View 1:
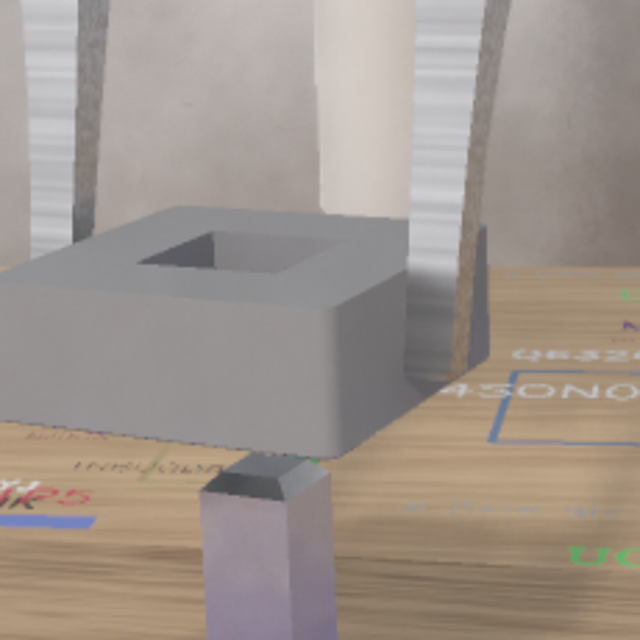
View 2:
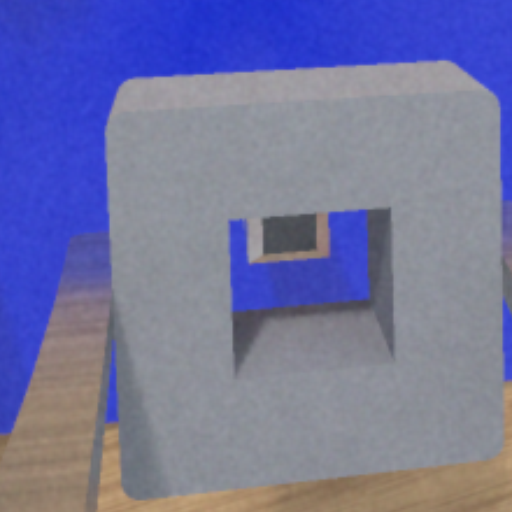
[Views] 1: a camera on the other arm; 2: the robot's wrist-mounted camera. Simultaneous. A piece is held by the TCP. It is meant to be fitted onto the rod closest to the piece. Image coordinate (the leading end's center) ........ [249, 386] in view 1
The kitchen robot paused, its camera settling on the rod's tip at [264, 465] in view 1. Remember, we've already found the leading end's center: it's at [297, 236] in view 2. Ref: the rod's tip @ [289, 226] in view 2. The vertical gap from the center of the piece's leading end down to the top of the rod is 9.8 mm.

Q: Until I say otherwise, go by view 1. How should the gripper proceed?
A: It's lined up and straight, so push it straight on.
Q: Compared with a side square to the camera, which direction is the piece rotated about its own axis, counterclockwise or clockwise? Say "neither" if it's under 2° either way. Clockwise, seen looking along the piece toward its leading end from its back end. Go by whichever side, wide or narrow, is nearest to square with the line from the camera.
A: Clockwise
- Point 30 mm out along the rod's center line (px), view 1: [251, 204]
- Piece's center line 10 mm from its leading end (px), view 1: [245, 299]
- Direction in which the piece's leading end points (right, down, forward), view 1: [0.05, 0.98, 0.18]
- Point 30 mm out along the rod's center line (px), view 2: [319, 337]
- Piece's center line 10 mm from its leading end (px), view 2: [307, 271]
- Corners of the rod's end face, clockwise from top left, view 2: [261, 201], [315, 197], [317, 250], [263, 254]
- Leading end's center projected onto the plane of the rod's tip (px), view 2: [289, 208]
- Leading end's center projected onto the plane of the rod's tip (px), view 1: [253, 471]
